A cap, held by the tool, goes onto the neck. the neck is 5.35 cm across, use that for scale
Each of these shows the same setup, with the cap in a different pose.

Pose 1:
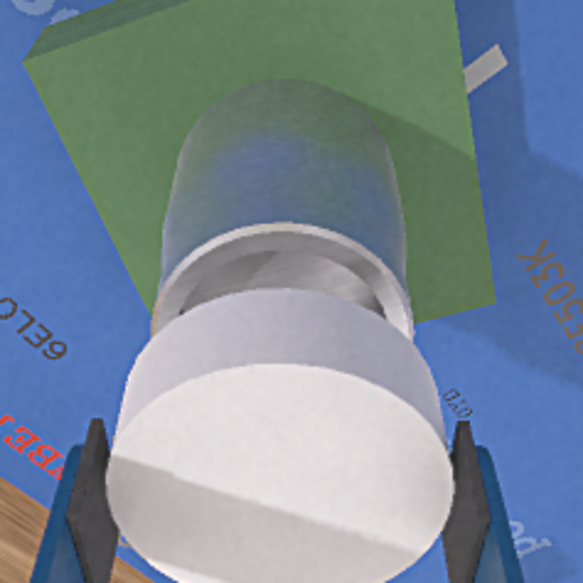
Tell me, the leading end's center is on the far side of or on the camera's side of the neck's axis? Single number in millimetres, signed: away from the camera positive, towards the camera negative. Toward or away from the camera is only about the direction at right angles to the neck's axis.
0
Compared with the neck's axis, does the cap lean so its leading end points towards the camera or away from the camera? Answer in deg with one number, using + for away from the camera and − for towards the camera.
0
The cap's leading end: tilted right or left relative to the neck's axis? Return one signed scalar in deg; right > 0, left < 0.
0
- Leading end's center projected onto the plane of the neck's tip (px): (282, 348)
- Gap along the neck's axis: 24 mm

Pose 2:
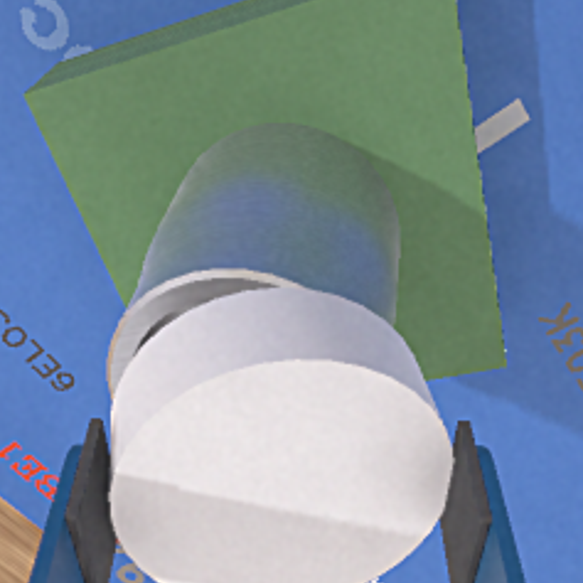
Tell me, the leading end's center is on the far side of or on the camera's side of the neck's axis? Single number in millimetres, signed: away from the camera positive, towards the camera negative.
-2
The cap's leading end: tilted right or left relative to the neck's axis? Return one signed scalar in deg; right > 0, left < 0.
-15
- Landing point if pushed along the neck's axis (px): (275, 400)
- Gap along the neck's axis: 8 mm

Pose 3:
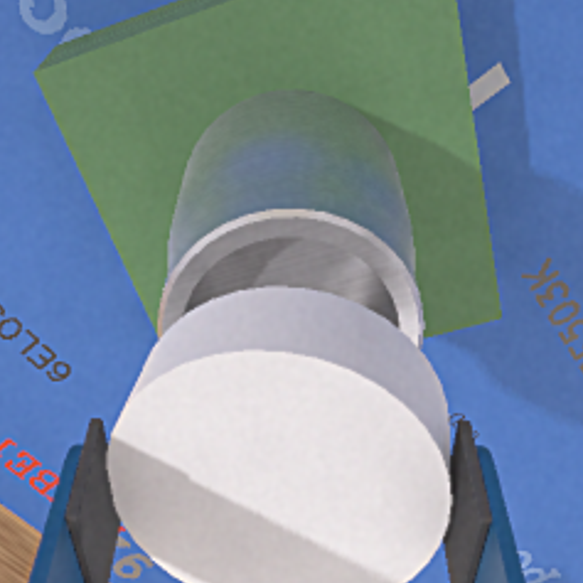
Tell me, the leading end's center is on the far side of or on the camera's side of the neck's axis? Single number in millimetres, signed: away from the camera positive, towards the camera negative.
5
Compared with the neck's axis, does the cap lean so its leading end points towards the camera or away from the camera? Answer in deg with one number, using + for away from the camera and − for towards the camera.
0
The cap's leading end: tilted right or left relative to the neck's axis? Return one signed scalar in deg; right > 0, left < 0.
7
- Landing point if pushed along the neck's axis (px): (291, 363)
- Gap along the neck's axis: 22 mm

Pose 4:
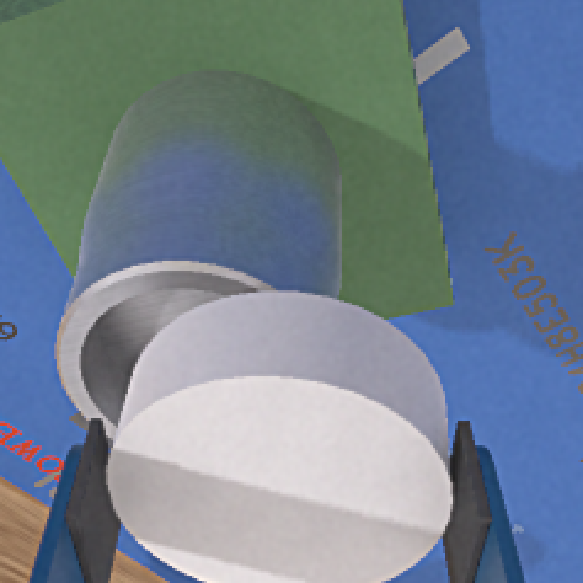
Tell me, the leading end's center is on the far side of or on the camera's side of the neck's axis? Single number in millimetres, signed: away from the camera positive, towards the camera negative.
-4
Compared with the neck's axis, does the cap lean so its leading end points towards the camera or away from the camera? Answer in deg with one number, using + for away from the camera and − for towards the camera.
1
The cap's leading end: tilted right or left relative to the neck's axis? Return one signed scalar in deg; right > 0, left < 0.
2
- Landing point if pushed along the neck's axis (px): (289, 379)
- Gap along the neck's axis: 11 mm

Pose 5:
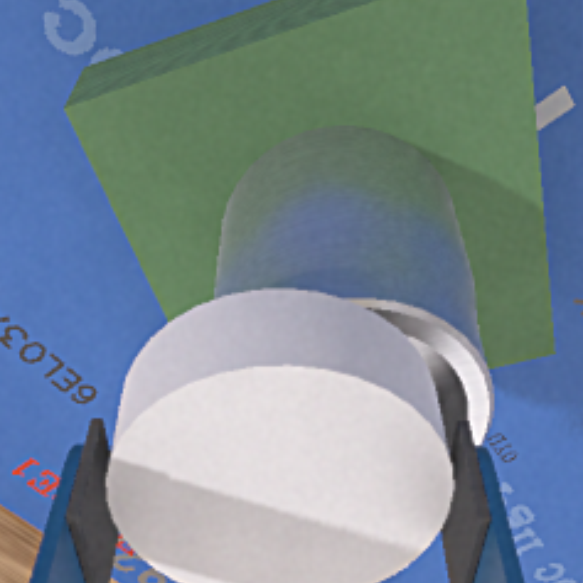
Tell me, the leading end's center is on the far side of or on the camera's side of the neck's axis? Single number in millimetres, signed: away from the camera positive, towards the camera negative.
-3
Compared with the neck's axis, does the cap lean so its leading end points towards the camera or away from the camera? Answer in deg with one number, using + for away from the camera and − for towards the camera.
-1
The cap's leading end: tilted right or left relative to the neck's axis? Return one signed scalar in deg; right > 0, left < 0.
-1
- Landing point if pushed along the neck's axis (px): (279, 413)
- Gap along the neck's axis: 3 mm

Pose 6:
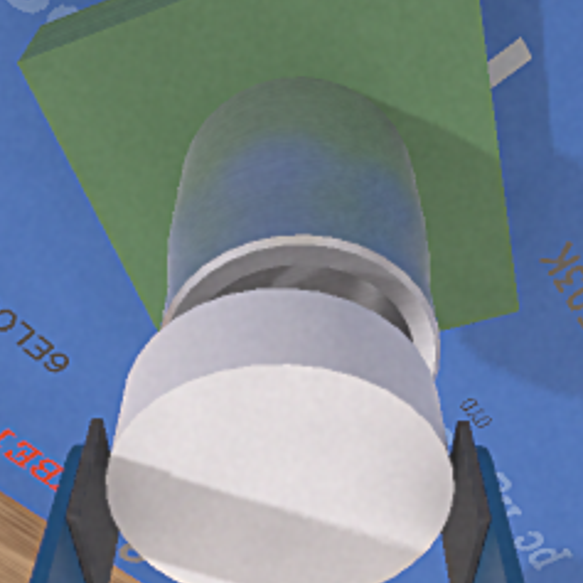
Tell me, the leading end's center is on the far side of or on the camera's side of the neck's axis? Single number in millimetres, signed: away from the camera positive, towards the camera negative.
4
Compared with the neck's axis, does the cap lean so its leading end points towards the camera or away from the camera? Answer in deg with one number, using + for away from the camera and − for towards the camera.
0
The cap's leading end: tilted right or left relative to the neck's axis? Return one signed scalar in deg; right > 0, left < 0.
0
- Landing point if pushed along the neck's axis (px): (281, 385)
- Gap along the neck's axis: 11 mm

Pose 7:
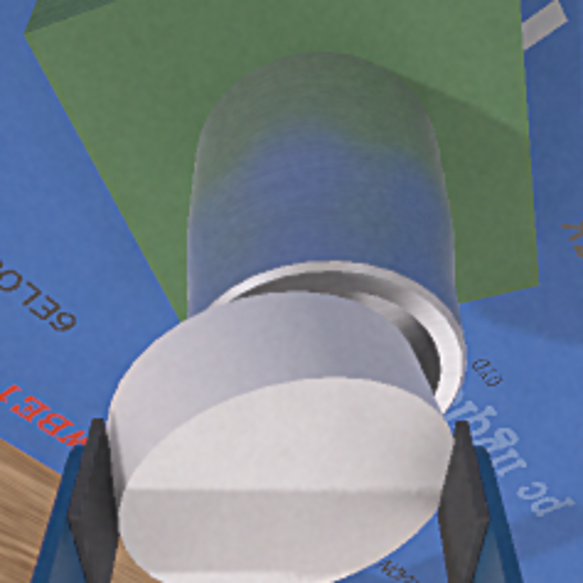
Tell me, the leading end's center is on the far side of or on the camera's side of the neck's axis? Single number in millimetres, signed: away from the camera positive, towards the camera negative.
0
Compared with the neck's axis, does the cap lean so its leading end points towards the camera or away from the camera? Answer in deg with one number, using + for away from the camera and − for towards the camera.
1
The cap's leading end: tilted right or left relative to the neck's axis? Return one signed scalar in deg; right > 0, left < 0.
-13
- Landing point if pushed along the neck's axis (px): (268, 382)
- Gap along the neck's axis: 10 mm

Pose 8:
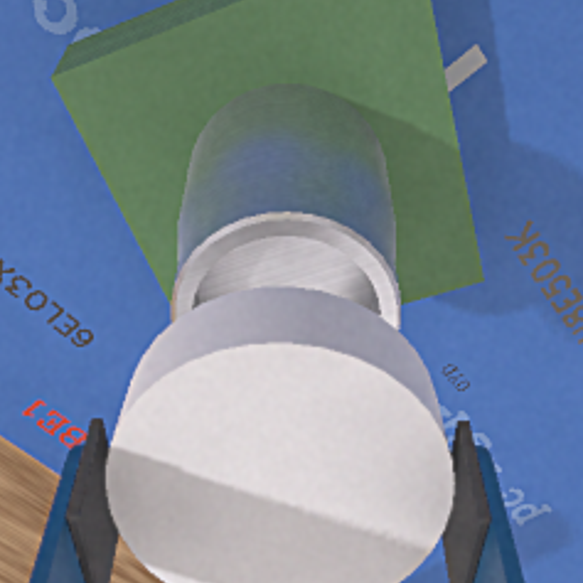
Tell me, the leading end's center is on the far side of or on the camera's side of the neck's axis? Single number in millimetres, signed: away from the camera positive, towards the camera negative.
-8
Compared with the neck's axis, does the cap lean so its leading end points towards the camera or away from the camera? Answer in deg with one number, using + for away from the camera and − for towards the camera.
8
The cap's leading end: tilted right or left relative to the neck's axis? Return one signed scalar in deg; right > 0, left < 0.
1
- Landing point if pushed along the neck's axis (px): (284, 291)
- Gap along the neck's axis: 47 mm
